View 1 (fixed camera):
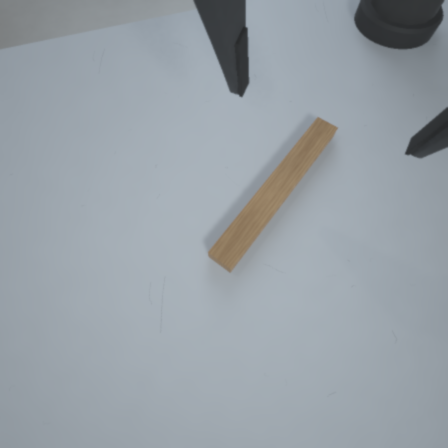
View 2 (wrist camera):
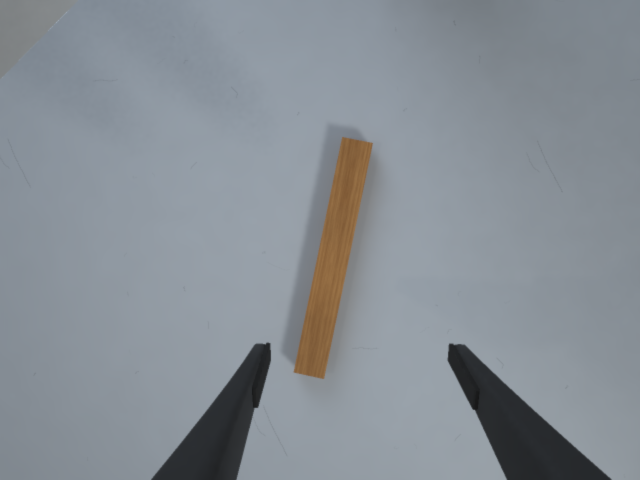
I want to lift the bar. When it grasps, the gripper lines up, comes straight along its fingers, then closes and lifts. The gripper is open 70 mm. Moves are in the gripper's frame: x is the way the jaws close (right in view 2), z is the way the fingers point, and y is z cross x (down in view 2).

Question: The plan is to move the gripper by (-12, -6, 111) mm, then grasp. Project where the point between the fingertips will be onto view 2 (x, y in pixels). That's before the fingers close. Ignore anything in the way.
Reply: (329, 255)

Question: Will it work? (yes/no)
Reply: no

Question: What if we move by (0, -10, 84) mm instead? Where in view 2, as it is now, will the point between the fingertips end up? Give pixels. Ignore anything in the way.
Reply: (349, 261)

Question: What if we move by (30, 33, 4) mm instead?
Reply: (428, 415)

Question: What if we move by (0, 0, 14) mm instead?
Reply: (356, 334)

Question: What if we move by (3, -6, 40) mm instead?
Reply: (360, 296)

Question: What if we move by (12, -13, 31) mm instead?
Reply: (380, 291)

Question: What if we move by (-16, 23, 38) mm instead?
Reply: (321, 351)

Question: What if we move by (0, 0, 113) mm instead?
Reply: (347, 262)
